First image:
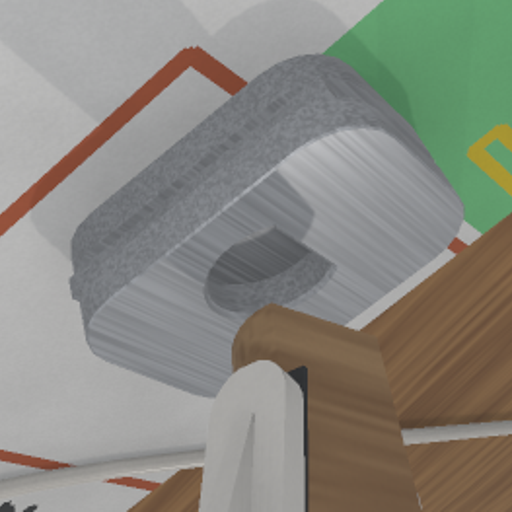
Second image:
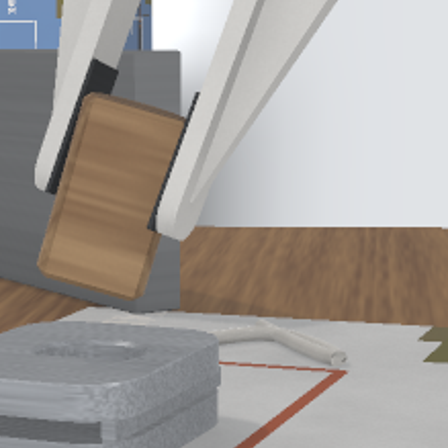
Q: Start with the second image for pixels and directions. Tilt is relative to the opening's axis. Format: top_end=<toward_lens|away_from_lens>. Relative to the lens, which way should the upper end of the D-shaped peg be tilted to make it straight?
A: top_end=away_from_lens
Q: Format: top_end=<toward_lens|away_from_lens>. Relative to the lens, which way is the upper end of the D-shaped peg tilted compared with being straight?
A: top_end=toward_lens
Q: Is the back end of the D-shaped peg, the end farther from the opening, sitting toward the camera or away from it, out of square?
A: Toward the camera
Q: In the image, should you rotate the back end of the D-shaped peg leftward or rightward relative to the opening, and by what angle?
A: Leftward, 16.6°
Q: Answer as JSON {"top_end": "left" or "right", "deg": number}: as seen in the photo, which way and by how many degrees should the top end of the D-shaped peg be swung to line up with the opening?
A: {"top_end": "left", "deg": 16.6}
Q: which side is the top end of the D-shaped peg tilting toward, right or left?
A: right
